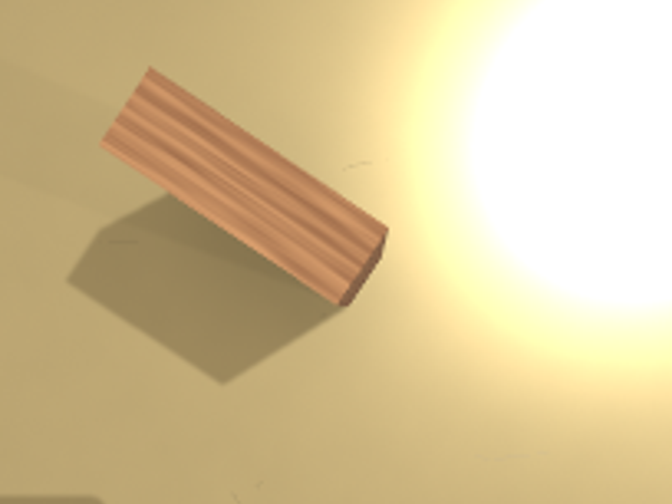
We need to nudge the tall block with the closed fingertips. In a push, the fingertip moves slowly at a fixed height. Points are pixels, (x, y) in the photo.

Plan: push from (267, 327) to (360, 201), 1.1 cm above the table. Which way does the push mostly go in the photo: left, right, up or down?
up

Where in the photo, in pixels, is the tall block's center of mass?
(273, 215)

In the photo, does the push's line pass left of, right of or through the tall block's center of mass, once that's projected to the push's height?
Right of it

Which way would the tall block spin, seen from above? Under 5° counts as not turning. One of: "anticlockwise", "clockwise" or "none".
anticlockwise
